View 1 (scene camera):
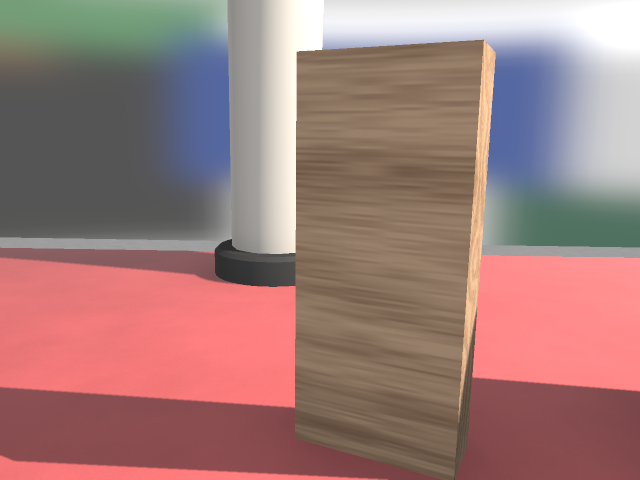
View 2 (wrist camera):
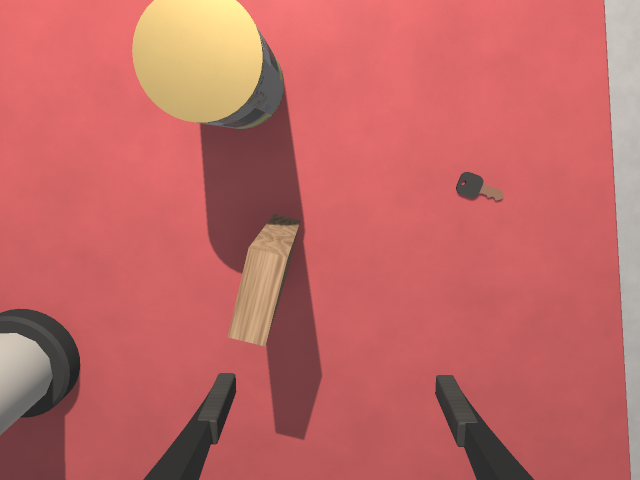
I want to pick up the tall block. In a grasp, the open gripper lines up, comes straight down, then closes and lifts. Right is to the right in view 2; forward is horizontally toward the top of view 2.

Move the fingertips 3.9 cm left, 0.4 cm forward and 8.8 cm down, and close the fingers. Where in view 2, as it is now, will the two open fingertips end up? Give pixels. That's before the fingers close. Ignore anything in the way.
(194, 295) and (327, 296)

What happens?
The fingers miss it, and close on air.

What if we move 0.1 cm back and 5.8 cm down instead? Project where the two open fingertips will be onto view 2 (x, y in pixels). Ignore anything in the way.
(258, 327) and (409, 328)

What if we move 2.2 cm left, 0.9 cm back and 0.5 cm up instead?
(173, 413) and (375, 414)
